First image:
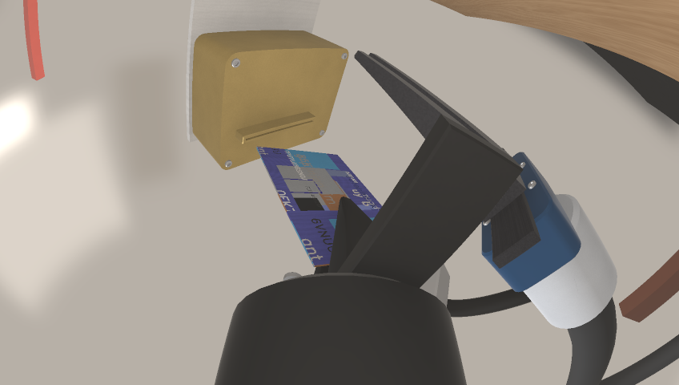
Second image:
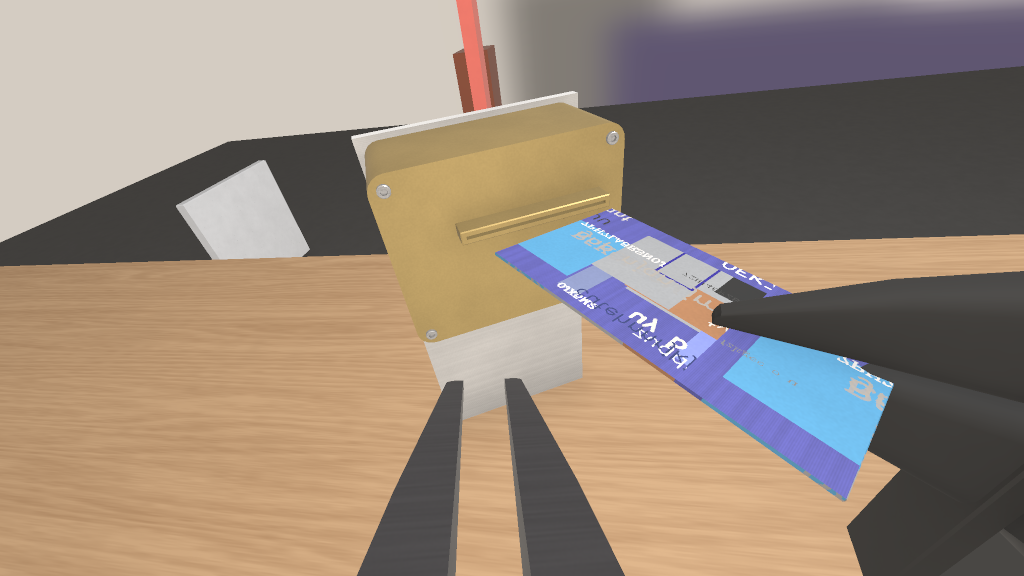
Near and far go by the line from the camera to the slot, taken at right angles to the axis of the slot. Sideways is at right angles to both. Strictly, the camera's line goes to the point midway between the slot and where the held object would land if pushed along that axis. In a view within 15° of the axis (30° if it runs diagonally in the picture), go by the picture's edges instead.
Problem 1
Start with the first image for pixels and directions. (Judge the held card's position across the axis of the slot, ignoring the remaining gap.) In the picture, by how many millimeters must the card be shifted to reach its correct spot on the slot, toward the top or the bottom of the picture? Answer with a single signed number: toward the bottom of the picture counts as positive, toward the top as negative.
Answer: -3.9 mm
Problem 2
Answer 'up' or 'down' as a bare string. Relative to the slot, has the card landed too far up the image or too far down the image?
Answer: down
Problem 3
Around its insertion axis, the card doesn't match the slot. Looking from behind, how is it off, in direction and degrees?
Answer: Clockwise by 10°
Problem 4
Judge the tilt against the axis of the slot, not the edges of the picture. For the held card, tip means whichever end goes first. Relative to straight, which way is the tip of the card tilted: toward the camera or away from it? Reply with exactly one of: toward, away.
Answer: away
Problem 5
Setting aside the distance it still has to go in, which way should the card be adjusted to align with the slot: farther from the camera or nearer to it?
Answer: Nearer
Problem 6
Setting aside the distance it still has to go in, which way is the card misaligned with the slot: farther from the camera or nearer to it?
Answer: Farther
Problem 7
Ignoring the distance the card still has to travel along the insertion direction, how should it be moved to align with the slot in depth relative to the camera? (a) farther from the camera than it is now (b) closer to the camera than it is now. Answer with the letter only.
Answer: b
